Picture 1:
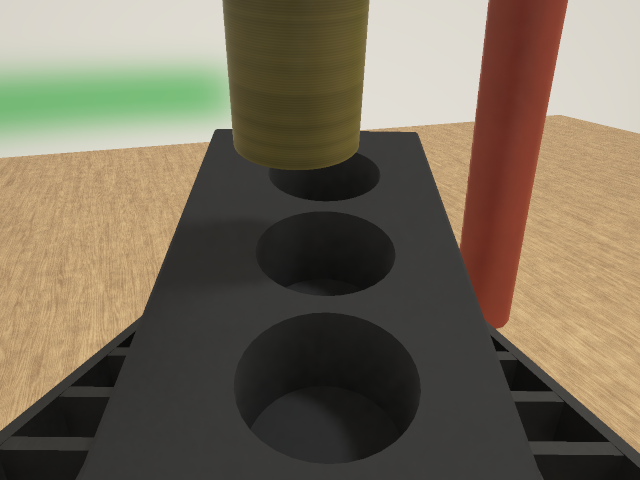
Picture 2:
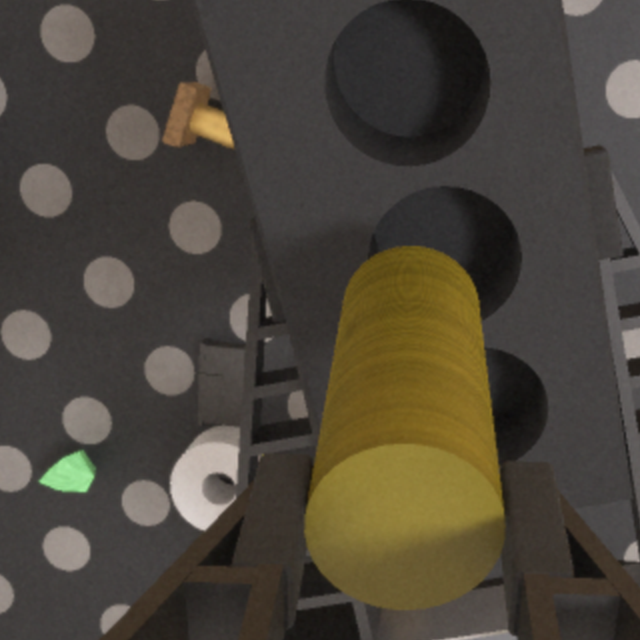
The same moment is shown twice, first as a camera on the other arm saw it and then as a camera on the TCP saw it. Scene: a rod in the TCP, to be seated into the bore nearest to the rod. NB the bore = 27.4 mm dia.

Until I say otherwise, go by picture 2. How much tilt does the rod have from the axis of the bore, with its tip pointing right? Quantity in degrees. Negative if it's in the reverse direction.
0
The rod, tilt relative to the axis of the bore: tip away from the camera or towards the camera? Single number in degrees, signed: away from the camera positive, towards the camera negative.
1
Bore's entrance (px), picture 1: (325, 249)
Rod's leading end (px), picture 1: (296, 140)
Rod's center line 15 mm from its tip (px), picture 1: (296, 52)
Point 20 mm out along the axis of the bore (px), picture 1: (328, 157)
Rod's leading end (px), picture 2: (411, 310)
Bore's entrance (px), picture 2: (444, 260)
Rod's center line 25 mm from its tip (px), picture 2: (409, 382)
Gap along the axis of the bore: 22.3 mm
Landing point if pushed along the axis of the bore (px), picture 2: (413, 258)
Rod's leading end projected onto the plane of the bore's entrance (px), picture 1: (297, 244)
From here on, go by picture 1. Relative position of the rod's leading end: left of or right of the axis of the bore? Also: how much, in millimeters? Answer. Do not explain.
5.5 mm left
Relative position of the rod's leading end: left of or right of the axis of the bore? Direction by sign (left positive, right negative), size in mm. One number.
5.5
